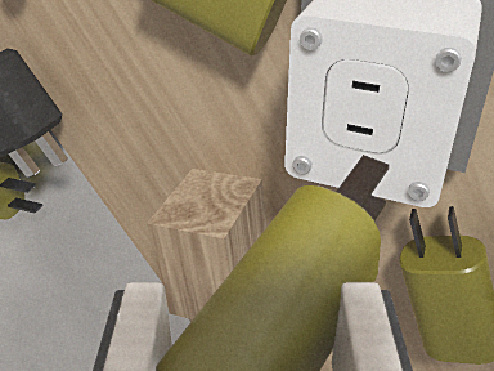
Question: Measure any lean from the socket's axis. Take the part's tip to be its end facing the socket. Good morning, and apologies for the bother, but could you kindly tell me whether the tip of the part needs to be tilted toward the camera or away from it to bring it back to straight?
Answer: Away

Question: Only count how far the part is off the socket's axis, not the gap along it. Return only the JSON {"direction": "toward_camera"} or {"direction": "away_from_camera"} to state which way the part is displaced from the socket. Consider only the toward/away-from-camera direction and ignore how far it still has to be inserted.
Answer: {"direction": "away_from_camera"}

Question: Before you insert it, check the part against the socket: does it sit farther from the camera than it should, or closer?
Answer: Farther

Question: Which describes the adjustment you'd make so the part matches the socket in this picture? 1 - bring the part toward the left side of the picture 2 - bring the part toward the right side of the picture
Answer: 1

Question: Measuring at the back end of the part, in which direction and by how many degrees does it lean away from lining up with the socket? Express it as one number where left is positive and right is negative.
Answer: +11°

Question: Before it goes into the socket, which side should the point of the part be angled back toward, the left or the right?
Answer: It should be angled back toward the left.
